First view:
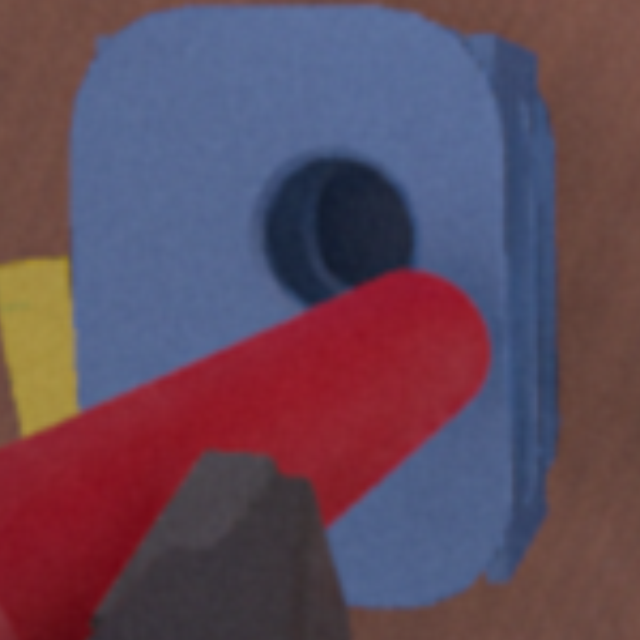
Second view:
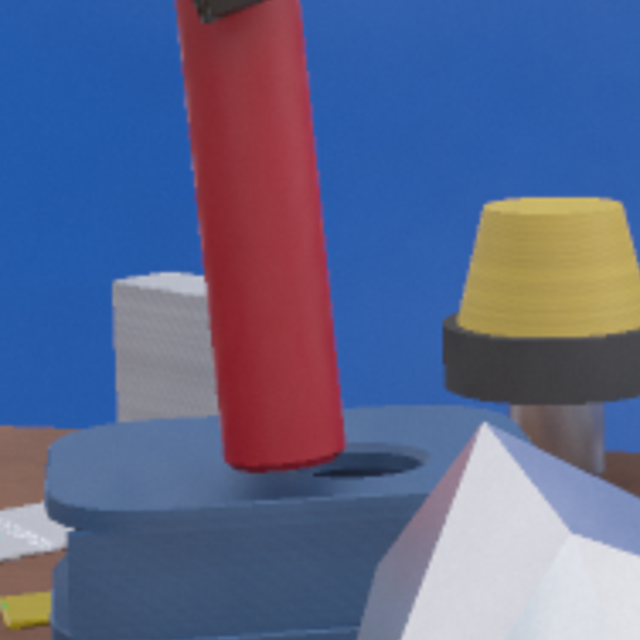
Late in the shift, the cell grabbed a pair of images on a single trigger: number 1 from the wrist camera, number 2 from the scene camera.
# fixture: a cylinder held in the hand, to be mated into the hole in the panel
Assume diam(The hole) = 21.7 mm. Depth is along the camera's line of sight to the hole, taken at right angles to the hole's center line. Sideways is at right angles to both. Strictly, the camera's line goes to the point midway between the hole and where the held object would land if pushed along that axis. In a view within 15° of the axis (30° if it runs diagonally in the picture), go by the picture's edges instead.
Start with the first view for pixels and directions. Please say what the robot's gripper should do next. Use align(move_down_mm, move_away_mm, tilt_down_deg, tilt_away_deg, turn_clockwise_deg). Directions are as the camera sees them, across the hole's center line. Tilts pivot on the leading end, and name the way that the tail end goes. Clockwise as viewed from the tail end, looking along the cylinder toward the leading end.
align(-16.5, 7.4, -2, -5, 0)
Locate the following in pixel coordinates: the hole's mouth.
(333, 239)
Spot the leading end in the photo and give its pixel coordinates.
(420, 343)
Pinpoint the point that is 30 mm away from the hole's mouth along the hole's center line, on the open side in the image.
(245, 256)
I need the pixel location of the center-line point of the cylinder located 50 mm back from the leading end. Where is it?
(247, 455)
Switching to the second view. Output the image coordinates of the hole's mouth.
(357, 459)
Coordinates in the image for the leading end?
(286, 461)
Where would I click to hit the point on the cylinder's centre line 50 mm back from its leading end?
(253, 149)
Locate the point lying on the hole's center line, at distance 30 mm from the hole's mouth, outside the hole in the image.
(353, 281)
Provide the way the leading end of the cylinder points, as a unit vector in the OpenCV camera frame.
[0.10, 0.99, 0.06]
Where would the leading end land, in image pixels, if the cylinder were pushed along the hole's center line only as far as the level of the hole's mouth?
(286, 483)
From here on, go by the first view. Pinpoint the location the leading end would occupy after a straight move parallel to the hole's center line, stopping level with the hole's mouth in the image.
(427, 339)
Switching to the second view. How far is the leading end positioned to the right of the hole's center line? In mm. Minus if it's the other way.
-11.6
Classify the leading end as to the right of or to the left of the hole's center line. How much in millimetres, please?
left, 11.6 mm
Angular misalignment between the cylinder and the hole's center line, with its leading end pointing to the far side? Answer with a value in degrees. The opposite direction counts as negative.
-4
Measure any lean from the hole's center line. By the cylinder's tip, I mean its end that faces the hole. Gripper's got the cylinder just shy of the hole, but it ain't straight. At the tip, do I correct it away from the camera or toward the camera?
Away
